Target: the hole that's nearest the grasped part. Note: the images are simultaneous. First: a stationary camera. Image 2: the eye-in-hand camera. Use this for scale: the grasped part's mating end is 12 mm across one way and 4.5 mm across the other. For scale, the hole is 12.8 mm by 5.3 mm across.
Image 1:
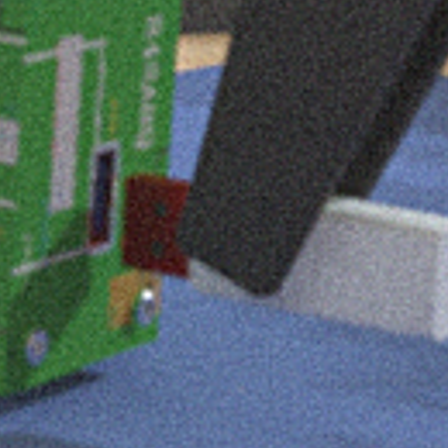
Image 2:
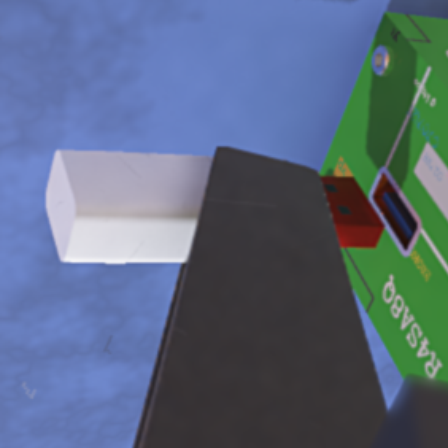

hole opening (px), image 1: (102, 198)
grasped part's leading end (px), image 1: (130, 218)
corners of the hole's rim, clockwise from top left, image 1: (95, 153), (116, 147), (110, 243), (89, 250)
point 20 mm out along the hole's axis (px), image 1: (237, 224)
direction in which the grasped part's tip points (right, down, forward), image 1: [-0.86, -0.18, 0.48]
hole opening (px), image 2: (394, 210)
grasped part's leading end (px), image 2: (365, 211)
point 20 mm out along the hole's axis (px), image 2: (273, 208)
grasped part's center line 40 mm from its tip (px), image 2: (108, 205)
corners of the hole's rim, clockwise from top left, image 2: (383, 170), (419, 225), (406, 252), (371, 197)
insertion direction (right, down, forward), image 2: [0.90, 0.05, 0.43]
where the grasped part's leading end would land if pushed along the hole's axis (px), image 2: (381, 212)
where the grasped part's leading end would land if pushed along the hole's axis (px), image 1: (110, 215)

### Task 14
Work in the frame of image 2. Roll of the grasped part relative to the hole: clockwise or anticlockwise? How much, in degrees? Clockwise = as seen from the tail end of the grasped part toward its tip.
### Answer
anticlockwise, 1°

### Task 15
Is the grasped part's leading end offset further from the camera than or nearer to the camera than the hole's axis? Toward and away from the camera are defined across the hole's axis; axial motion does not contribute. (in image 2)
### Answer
further

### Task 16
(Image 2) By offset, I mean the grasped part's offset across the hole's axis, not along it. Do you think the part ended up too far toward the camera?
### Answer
No

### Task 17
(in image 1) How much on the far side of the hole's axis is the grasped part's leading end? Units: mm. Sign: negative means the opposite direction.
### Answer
2.9

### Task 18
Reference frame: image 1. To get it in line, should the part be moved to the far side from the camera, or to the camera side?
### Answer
To the camera side, 2.9 mm.
